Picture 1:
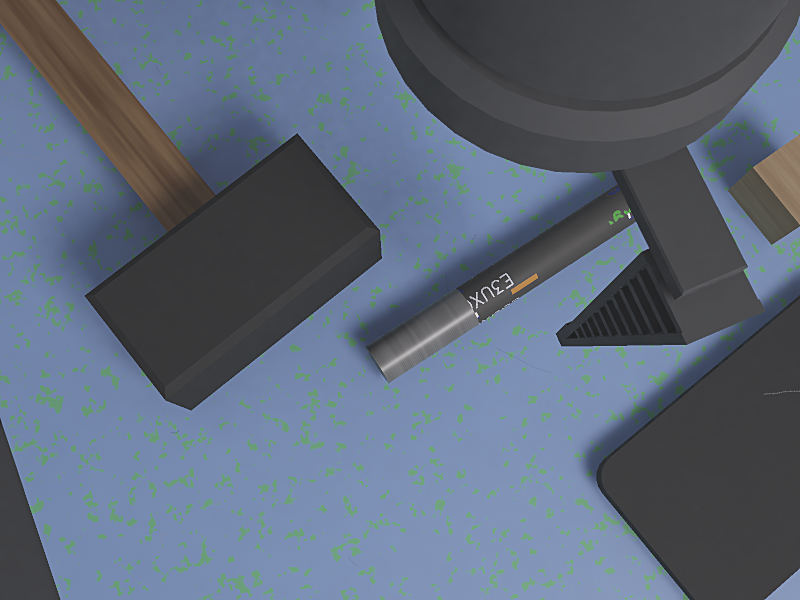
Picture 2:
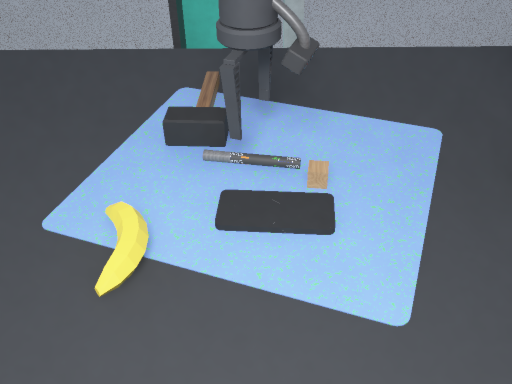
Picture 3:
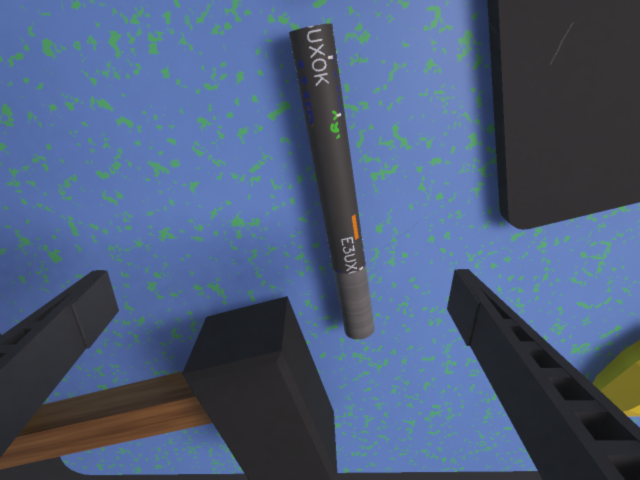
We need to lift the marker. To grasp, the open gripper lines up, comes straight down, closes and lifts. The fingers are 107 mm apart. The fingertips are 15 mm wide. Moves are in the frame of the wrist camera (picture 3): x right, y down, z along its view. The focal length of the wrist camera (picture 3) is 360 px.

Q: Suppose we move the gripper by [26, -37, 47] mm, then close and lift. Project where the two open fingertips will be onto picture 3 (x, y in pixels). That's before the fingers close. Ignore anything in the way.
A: [232, 192] and [470, 192]

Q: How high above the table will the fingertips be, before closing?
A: 5 mm

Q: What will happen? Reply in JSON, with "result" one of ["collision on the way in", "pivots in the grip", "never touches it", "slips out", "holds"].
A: {"result": "holds"}
